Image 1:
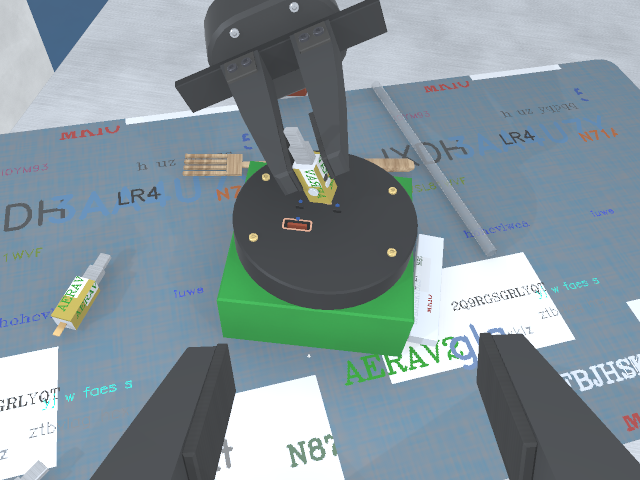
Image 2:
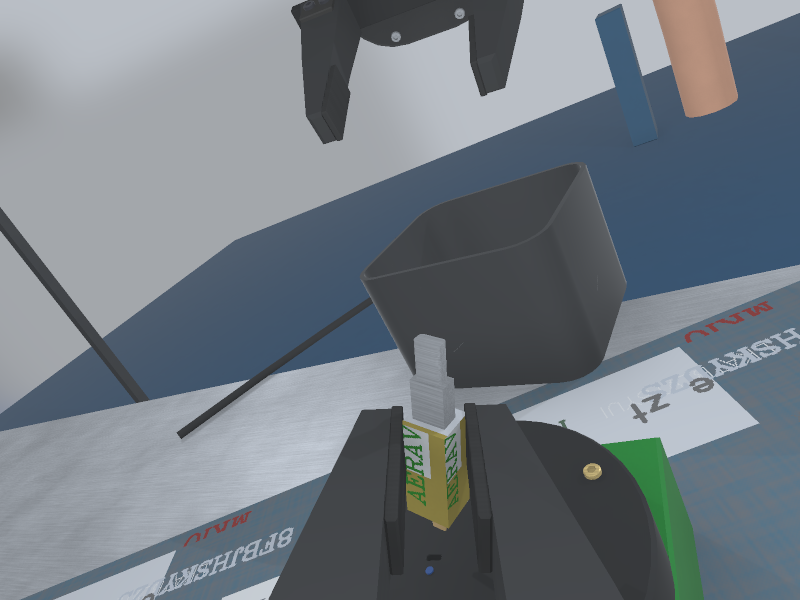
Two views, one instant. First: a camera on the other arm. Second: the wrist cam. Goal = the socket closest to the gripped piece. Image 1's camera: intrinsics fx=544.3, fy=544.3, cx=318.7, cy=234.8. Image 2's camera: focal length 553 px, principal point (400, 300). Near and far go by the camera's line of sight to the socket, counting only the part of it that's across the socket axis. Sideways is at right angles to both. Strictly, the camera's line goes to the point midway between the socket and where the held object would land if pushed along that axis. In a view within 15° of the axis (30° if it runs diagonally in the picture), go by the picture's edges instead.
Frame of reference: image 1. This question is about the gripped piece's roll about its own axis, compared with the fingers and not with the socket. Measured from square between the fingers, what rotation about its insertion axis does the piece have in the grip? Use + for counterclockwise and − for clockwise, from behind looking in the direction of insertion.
-32°
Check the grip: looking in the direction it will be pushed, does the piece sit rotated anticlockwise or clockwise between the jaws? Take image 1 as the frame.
It sits rotated clockwise between the jaws.
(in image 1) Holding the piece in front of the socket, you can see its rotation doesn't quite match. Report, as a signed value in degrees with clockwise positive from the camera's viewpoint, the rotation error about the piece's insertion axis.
+15 degrees
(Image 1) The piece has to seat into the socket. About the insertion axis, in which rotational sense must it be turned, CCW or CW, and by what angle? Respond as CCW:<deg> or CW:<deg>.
CCW:15
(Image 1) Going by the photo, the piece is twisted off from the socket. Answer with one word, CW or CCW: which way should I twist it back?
CCW
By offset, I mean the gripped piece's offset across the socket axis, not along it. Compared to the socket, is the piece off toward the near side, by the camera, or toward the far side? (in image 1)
Toward the near side, 2 mm.
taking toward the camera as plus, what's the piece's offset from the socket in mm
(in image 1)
+2 mm
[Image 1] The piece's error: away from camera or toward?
Toward the camera.
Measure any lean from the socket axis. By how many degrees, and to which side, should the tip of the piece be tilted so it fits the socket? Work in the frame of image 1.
21° to the left
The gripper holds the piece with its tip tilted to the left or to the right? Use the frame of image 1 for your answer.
The tip is tilted to the right.
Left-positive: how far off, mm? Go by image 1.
5 mm
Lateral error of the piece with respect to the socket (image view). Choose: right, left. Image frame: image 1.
Left
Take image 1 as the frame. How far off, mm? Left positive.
5 mm
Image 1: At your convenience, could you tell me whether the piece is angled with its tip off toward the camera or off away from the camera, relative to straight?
Away
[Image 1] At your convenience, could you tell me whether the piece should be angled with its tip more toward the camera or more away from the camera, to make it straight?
Toward
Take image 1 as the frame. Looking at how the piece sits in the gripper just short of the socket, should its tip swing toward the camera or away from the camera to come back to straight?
Its tip should swing 5° toward the camera.
